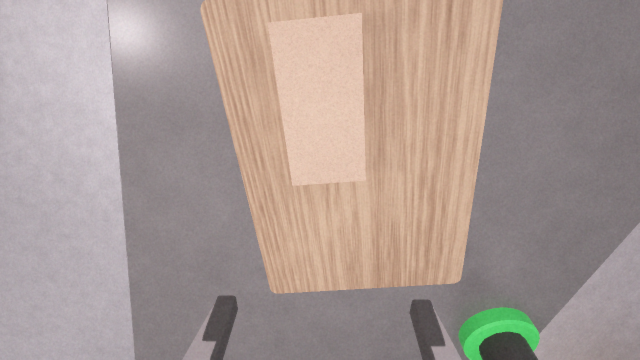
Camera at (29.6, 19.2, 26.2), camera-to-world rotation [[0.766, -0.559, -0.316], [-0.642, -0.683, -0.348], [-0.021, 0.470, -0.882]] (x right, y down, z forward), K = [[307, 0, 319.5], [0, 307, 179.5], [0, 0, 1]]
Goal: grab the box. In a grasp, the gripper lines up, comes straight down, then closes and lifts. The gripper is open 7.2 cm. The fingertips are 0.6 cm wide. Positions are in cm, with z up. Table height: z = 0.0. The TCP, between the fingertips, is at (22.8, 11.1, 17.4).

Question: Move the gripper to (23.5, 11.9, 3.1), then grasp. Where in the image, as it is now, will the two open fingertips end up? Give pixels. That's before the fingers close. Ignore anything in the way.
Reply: (282, 149) and (371, 150)

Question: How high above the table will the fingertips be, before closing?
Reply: 3.1 cm

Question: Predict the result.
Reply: It's held firmly, and lifts cleanly.

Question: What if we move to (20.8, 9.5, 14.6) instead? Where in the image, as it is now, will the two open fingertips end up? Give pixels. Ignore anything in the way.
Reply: (247, 292) and (382, 295)

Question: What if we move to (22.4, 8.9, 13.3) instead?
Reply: (279, 268) and (407, 271)
